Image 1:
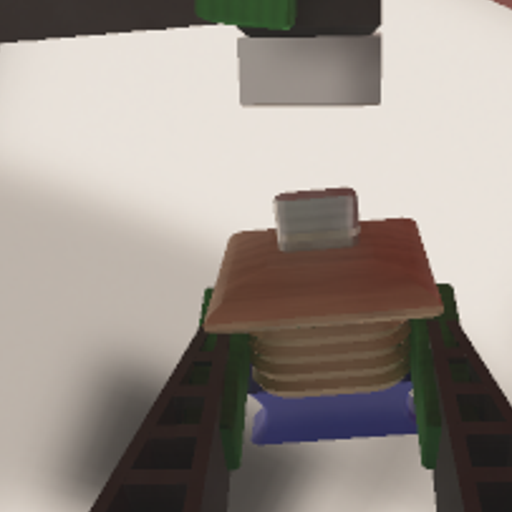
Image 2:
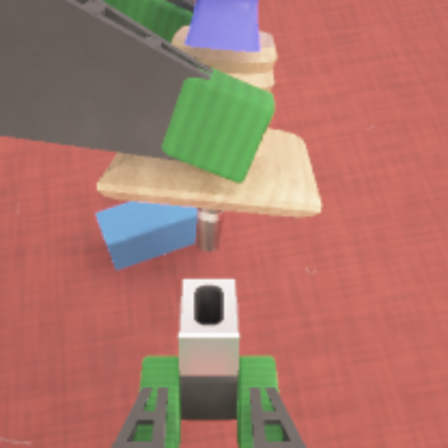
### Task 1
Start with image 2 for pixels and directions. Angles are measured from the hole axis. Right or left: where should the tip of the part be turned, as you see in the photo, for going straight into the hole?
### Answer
right

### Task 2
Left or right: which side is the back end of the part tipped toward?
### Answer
Right

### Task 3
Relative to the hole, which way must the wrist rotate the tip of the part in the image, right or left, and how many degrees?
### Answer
Right, 5 degrees

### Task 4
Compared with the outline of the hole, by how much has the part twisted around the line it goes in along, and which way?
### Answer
Clockwise, 4°.

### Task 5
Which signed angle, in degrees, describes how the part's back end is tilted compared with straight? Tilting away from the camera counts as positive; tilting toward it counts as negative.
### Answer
+4°

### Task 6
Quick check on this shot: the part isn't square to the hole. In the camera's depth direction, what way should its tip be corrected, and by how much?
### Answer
Away from the camera, 4°

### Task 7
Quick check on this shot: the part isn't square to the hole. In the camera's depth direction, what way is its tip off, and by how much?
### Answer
Toward the camera, 4°
